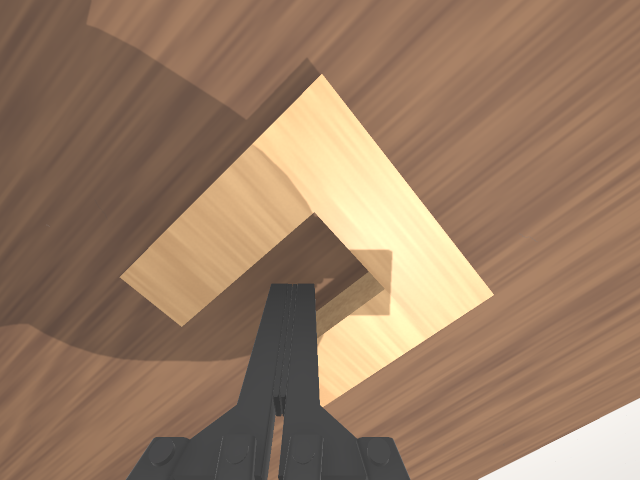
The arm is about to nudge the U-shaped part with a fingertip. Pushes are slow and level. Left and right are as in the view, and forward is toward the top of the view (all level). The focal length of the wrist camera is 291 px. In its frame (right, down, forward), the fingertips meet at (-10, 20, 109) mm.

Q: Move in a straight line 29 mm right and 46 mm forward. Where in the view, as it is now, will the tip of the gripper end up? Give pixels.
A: (380, 167)

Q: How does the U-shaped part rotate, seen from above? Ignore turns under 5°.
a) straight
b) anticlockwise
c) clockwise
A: a

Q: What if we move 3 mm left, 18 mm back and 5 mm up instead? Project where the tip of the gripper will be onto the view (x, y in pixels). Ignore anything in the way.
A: (284, 342)
